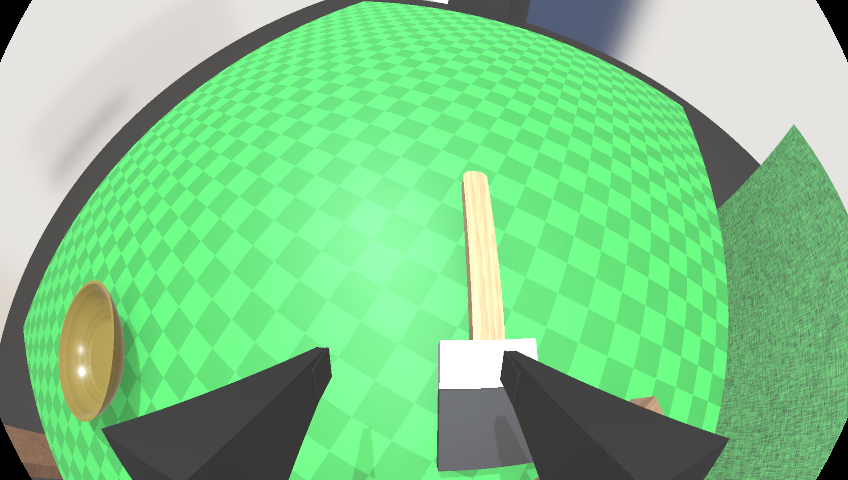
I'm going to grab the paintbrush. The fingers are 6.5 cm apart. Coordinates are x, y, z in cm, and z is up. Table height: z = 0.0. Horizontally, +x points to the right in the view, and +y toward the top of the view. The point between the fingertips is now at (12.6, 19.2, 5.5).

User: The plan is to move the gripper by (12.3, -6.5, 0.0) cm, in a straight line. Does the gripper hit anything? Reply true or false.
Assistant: false
